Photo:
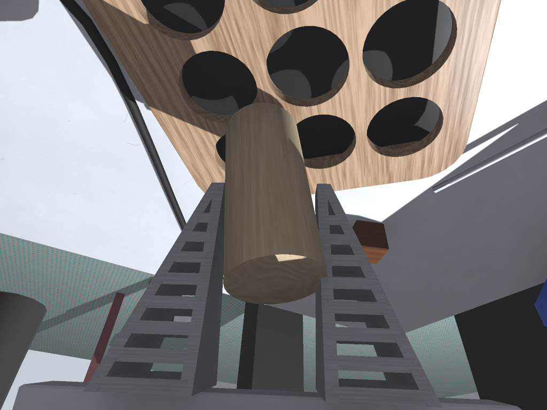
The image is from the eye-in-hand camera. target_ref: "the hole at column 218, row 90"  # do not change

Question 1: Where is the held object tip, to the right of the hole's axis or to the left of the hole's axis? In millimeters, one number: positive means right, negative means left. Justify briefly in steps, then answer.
Tip at [261, 134], hole at [218, 90]
Gap along the axis ≈ 5.3 mm
Pushed straight in, it lands at [262, 125]
Its miss has a component of 49.9 px right
Scale that way ≈ 2.87 px/mm
Offset = 49.9 / 2.87 = 17.4 mm
So: 17.4

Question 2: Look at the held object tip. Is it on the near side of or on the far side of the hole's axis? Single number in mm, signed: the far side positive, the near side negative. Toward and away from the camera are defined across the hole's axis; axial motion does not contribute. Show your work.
Tip at [261, 134], hole at [218, 90]
Gap along the axis ≈ 5.3 mm
Pushed straight in, it lands at [262, 125]
Its miss has a component of 24.4 px to the far side
Scale that way ≈ 2.44 px/mm
Offset = 24.4 / 2.44 = 10.0 mm
So: 10.0

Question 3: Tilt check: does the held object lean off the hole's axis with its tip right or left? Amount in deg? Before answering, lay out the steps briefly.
Tip at [261, 134]
50 mm back along its center line: [273, 253]
If it were straight, that would be at [248, 254]
The difference has a component of 23.1 px right
At about 3.79 px/mm, that's 23.1 / 3.79 = 6.1 mm
Its rear end leans asin(6.1 / 50) = 7° that way, so its tip points left
So: left, 7 degrees

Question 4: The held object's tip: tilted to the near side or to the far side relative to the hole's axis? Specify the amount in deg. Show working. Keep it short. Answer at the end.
Tip at [261, 134]
50 mm back along its center line: [273, 253]
If it were straight, that would be at [248, 254]
The difference has a component of 3.6 px to the near side
At about 2.09 px/mm, that's 3.6 / 2.09 = 1.7 mm
Its rear end leans asin(1.7 / 50) = 2° that way, so its tip points to the far side
So: far side, 2 degrees

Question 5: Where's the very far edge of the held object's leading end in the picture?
[255, 160]

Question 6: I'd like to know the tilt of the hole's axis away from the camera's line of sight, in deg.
33 degrees

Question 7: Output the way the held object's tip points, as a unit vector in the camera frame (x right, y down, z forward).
[-0.08, -0.77, 0.63]
